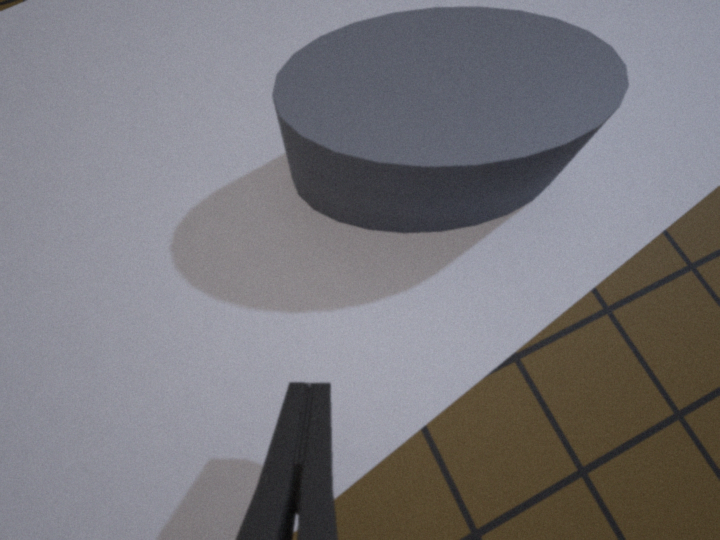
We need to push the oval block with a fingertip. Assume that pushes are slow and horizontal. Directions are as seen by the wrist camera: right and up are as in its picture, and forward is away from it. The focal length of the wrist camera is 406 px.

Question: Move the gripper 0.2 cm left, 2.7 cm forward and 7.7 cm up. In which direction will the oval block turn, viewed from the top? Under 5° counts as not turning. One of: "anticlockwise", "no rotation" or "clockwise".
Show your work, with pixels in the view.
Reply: The push goes from (310, 406) to (315, 149).
In the view, it goes mostly up.
The center of mass is at (438, 128).
The push's line passes left of the center of mass.
Pushing up, left of the center of mass, turns it clockwise.
Answer: clockwise

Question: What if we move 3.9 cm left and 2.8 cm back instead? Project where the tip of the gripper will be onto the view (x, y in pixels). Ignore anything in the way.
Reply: (97, 453)

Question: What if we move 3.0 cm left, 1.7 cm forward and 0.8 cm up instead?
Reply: (221, 361)

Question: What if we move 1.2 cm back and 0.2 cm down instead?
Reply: (304, 431)

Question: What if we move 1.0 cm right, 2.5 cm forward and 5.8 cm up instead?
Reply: (349, 205)
